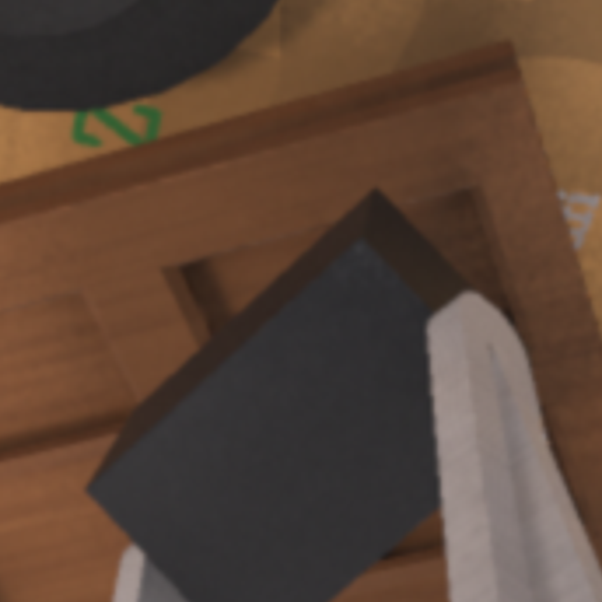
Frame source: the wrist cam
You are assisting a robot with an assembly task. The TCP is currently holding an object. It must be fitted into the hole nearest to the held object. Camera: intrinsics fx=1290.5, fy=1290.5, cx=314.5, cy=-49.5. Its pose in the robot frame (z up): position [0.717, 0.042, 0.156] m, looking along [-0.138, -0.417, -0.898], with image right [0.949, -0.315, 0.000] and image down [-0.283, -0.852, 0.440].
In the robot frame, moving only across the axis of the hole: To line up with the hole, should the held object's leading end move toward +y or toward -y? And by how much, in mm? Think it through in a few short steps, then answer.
Move to the right ≈ 3.6 mm, along [0.96, -0.29, 0.00]
Move away from the viewer ≈ 11.6 mm, along [-0.29, -0.96, 0.00]
y: 3.6 × -0.29 + 11.6 × -0.96 = -12.2 mm
Answer: 12.2 mm -y
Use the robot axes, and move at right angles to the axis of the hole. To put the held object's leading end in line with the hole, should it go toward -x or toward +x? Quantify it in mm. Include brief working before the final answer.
Move to the right ≈ 3.6 mm, along [0.96, -0.29, 0.00]
Move away from the viewer ≈ 11.6 mm, along [-0.29, -0.96, 0.00]
x: 3.6 × 0.96 + 11.6 × -0.29 = 0.1 mm
Answer: 0.1 mm +x
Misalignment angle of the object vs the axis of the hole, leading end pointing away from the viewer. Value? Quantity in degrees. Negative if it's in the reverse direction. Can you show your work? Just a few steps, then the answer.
Leading end at (327, 377)
20 mm back along its center line: (308, 444)
If it were straight, that would be at (329, 498)
The difference has a component of 44.3 px toward the viewer
At about 5.97 px/mm, that's 44.3 / 5.97 = 7.4 mm
Its rear end leans asin(7.4 / 20) = 22° that way, so its leading end points away from the viewer
Answer: 22
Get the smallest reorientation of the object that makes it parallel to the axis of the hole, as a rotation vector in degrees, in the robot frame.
[23, 0, 0]
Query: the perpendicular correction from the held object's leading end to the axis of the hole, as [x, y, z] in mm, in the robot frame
[0.1, -12.2, 0.0]
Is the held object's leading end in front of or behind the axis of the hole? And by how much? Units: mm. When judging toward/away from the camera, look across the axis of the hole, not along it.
11.6 mm in front
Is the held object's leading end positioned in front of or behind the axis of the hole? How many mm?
11.6 mm in front
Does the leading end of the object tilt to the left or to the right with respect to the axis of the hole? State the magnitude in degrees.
7° right
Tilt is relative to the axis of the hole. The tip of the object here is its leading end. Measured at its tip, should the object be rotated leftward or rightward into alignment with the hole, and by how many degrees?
Leftward, 7°
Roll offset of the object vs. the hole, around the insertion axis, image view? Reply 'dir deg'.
ccw 27
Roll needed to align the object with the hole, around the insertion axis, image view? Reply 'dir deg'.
cw 27
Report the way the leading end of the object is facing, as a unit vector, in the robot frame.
[0.00, -0.39, -0.92]
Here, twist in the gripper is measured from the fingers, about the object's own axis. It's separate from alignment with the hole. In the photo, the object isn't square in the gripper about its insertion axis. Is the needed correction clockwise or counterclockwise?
Clockwise
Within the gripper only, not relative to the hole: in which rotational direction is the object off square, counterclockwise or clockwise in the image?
Counterclockwise
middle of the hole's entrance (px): (351, 308)
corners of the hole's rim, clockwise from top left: (176, 274), (471, 196), (520, 341), (242, 410)
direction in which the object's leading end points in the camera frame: [0.12, -0.08, 0.99]
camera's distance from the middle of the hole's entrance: 21.1 cm
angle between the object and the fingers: 23°
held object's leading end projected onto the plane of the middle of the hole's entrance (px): (326, 250)
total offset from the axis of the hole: 12.2 mm
